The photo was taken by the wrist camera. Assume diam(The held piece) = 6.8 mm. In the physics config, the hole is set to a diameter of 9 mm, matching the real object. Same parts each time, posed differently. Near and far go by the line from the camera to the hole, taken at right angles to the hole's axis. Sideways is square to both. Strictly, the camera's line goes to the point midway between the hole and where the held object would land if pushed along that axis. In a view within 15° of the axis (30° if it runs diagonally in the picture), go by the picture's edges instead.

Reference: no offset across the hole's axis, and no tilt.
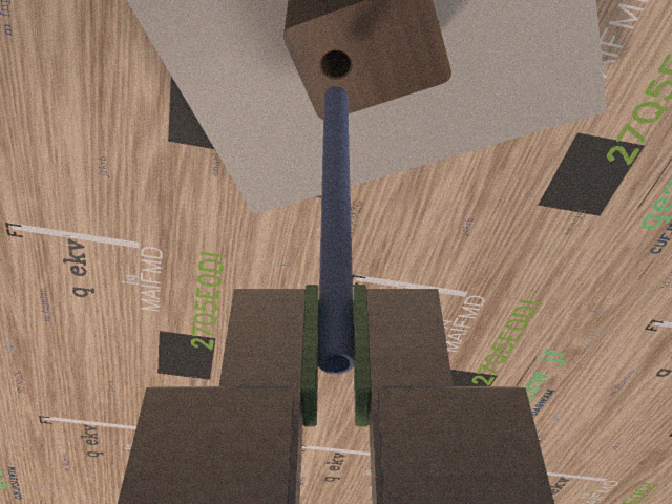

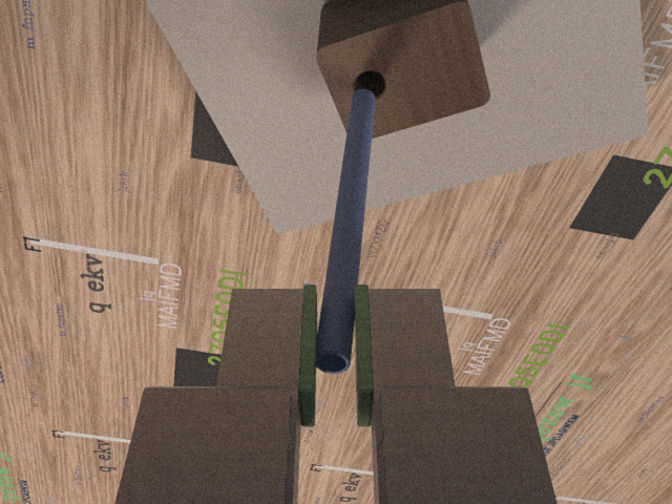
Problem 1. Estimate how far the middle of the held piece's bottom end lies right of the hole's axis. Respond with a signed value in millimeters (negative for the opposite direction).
-1.9

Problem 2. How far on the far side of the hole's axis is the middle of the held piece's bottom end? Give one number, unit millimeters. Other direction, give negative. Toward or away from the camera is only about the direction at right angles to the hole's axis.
0.0

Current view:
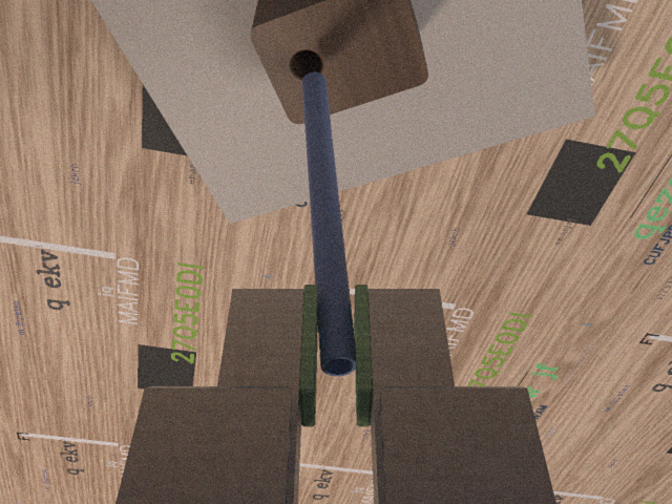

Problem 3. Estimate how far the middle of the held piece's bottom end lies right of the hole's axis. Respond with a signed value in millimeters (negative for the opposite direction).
2.4

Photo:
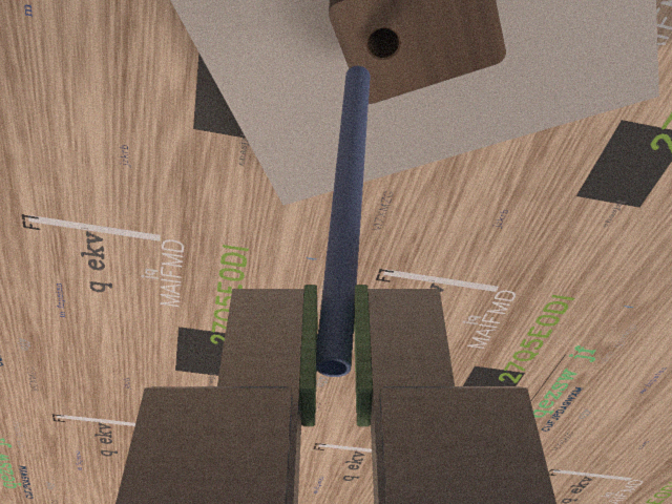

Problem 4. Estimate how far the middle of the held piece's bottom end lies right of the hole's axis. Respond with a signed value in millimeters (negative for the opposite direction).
-7.9

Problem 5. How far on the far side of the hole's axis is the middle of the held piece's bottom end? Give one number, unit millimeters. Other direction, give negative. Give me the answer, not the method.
2.6

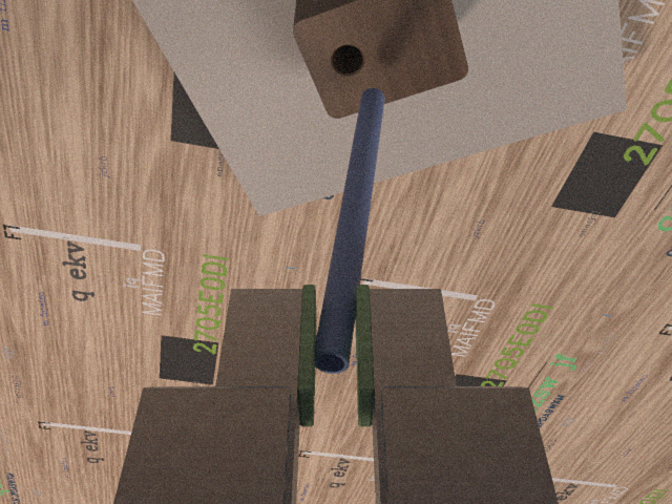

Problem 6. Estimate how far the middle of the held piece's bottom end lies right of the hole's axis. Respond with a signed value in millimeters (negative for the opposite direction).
6.7

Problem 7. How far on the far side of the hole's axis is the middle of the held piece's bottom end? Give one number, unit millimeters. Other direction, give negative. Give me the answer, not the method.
6.0

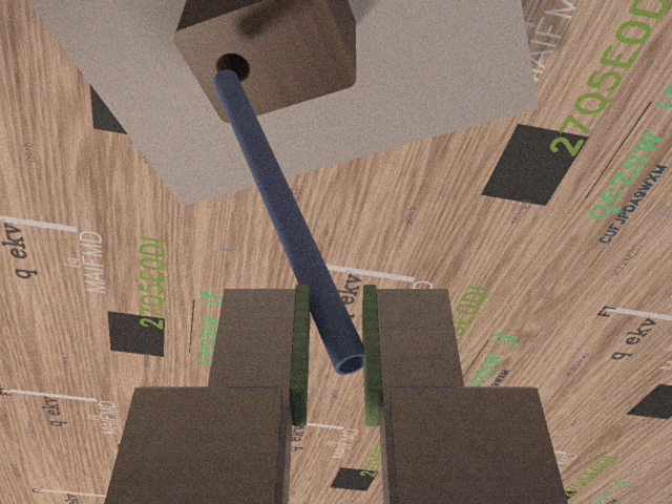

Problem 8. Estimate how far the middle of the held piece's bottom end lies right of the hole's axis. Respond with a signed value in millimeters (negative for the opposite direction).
-1.2

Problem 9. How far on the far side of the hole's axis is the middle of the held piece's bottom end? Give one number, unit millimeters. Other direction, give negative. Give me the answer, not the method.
-4.5

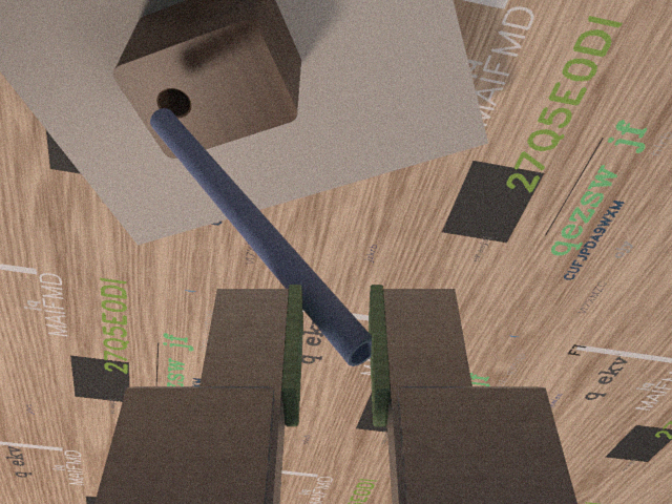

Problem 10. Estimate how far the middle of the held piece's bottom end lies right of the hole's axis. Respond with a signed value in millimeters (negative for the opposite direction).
-1.6

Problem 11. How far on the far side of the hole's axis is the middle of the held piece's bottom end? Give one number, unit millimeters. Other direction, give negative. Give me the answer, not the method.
-3.8

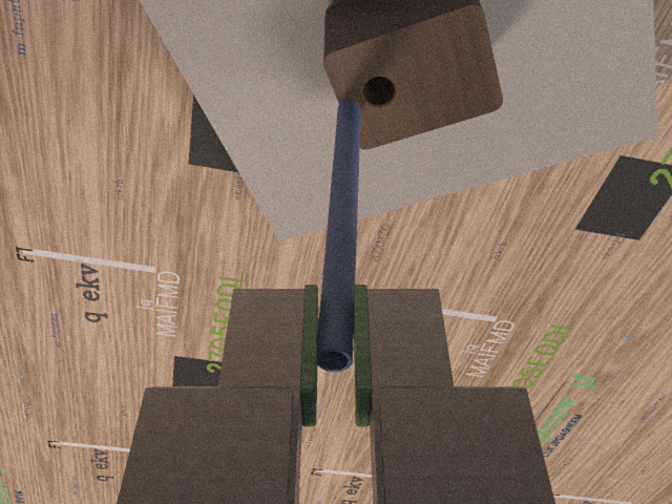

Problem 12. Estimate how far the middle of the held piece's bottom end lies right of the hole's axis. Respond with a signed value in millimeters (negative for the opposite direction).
-8.7

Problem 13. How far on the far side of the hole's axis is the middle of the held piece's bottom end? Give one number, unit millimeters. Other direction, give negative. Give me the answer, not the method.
4.9
